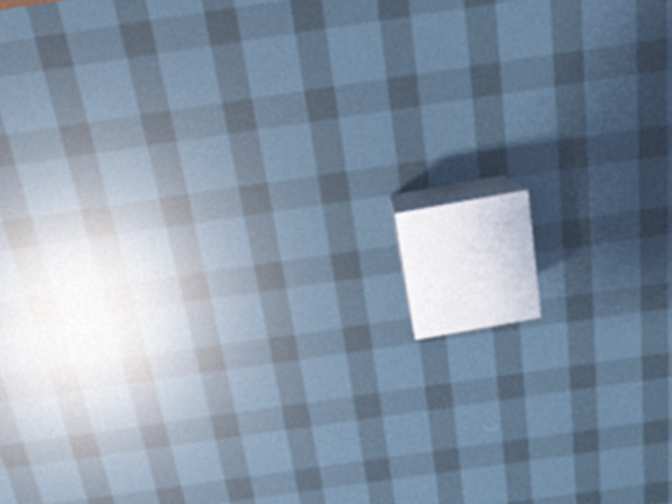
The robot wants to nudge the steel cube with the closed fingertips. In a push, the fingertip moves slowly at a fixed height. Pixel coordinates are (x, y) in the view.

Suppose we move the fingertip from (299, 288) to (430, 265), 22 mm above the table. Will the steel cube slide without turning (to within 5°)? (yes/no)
yes
